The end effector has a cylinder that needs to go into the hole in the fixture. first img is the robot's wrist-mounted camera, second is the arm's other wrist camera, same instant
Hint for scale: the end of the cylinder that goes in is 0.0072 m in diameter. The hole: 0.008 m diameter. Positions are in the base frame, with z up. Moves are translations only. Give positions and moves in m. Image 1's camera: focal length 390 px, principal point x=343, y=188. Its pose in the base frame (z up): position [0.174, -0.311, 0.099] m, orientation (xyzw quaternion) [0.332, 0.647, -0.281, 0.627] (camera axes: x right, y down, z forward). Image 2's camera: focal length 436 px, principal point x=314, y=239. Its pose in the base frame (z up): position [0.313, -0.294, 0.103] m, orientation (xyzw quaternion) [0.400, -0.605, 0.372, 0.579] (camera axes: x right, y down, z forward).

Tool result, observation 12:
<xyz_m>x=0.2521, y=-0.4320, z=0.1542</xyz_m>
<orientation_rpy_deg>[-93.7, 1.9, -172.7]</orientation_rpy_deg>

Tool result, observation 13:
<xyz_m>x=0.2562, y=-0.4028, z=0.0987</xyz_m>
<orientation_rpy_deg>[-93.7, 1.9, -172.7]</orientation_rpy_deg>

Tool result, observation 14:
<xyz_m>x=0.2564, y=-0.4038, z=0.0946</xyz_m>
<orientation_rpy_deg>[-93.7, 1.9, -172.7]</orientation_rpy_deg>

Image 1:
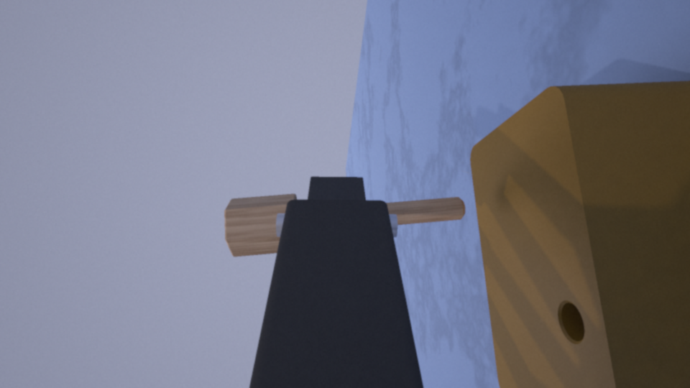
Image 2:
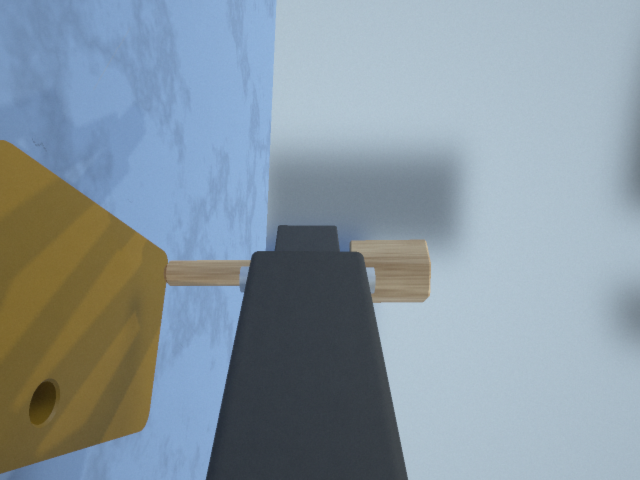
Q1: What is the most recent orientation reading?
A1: [-93.7, 1.9, -172.7]
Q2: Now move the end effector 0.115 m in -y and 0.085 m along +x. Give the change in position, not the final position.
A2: x=0.0850, y=-0.1150, z=0.0000
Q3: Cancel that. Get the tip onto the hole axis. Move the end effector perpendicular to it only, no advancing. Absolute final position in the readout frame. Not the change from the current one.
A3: x=0.2513, y=-0.3596, z=0.0946
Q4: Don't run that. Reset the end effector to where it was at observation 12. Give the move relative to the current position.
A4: x=-0.0043, y=-0.0282, z=0.0596
